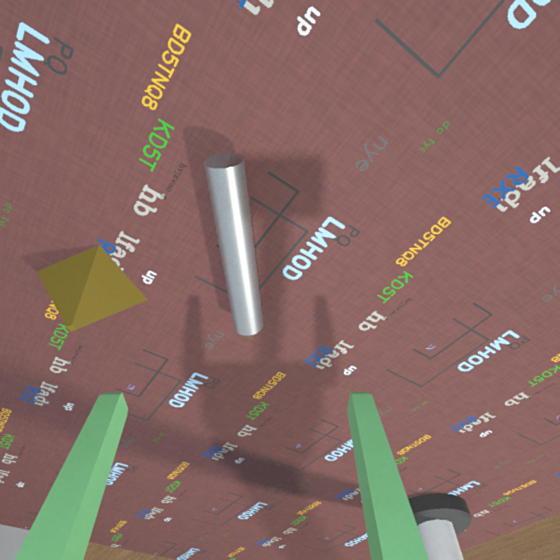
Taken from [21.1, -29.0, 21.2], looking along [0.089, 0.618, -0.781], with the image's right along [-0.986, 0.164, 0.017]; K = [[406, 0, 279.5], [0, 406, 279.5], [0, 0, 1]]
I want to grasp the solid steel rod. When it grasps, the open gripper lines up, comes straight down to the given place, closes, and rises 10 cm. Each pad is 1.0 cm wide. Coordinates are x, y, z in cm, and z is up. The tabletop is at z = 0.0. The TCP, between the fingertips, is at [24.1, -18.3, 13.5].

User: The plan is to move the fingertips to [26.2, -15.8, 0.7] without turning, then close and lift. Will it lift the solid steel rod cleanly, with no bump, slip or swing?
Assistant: Yes.
